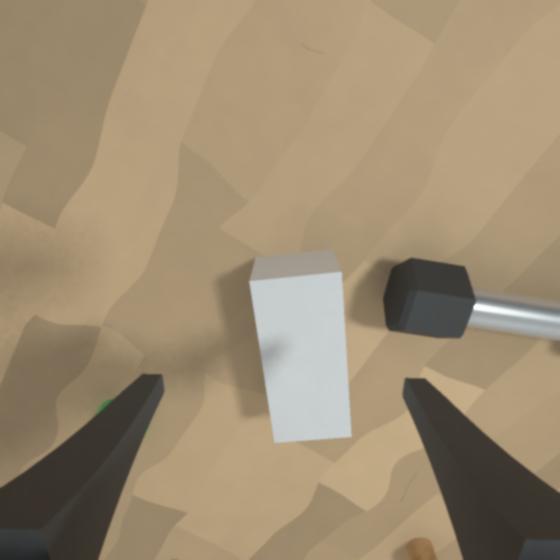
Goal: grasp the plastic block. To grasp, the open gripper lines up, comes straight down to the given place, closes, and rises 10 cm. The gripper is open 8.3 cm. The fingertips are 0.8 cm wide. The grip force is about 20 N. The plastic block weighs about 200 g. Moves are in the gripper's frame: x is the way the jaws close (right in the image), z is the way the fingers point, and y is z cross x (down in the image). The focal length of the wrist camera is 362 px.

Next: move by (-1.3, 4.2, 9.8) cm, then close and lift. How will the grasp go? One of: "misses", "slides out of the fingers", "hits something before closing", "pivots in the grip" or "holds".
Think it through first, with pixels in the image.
Open fingertips: (198, 341) and (328, 343)
Their height above the table: 1.8 cm
Way in: a finger hits the plastic block at (341, 360).
Answer: hits something before closing
